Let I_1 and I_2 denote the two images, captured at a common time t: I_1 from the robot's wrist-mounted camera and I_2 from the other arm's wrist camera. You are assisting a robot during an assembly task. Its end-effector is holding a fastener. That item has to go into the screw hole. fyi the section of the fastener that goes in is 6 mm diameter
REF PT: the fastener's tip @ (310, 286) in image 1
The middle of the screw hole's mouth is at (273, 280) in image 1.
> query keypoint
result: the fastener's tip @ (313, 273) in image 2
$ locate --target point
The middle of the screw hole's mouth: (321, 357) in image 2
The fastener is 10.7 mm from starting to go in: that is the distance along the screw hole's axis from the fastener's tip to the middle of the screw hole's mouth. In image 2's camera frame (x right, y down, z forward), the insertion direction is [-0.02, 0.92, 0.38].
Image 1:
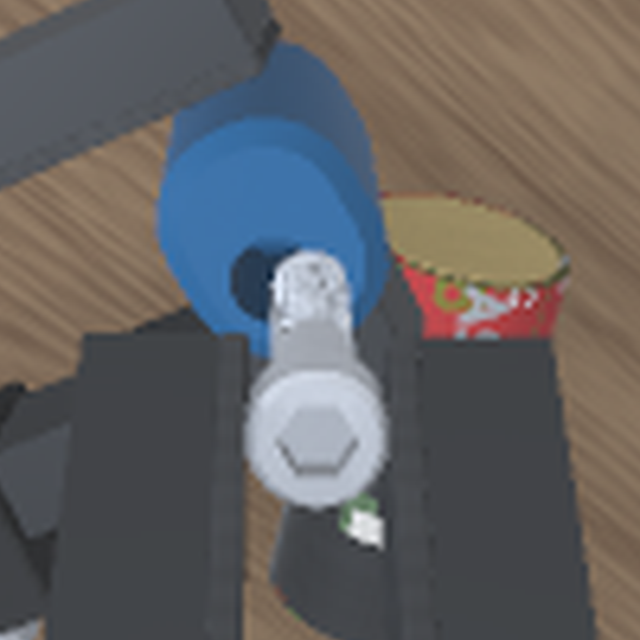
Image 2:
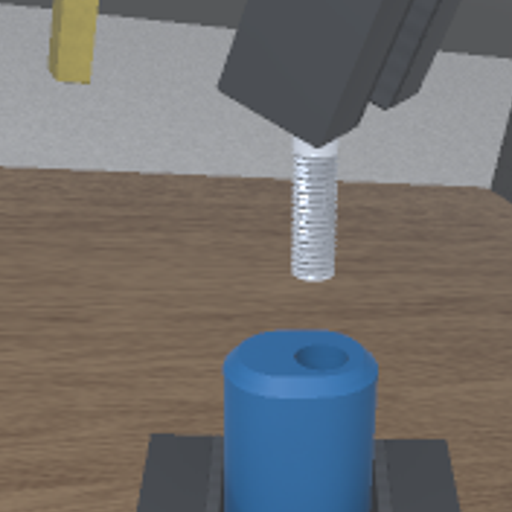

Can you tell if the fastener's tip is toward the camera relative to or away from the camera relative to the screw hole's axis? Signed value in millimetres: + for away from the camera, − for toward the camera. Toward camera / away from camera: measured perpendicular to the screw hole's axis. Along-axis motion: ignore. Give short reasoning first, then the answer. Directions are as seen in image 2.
Image 2: tip at (313, 273), screw hole at (321, 357)
Image 1: tip at (310, 286), screw hole at (273, 280)
Let g be the gap along the axis, d the offset away from image 2's camera, and s the offset to the right in image 2
s ≈ -1.5 mm
In image 2 it looks 11.3 mm out along the axis: 0.88 g + 0.47 d = 11.3
In image 1 it looks 2.9 mm across the axis (right is positive): 0.91 d + 0.41 s = 2.9
Solving: g = 10.8 mm, d = 3.9 mm
So: +3.9
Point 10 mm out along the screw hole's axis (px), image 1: (273, 318)
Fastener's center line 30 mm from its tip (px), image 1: (316, 422)
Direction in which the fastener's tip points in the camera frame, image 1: [-0.02, -0.14, 0.99]
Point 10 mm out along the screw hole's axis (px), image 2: (323, 289)
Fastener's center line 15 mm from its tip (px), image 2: (315, 166)
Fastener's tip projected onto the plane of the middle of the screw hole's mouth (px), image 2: (311, 343)
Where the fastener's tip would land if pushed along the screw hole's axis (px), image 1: (308, 247)
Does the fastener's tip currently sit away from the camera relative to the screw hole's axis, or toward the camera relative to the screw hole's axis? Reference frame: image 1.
Toward
